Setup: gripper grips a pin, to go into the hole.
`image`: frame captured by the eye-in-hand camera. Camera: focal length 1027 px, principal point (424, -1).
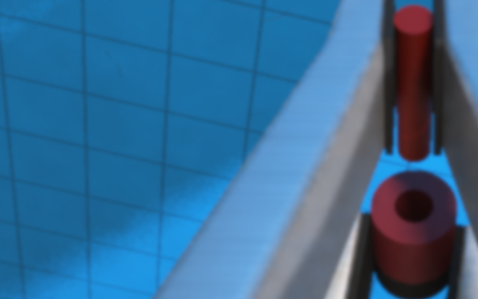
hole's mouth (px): (414, 205)
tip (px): (414, 148)
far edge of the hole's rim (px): (414, 189)
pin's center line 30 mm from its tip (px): (413, 45)
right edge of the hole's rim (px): (433, 205)
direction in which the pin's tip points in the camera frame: [0.00, 0.70, 0.72]
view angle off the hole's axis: 32.8 degrees
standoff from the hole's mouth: 14 mm
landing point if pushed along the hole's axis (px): (414, 190)
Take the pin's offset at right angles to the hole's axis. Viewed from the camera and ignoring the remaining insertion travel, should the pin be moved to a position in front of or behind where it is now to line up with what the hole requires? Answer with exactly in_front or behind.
in_front
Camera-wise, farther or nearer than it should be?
Farther
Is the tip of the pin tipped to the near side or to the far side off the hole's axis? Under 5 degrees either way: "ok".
ok
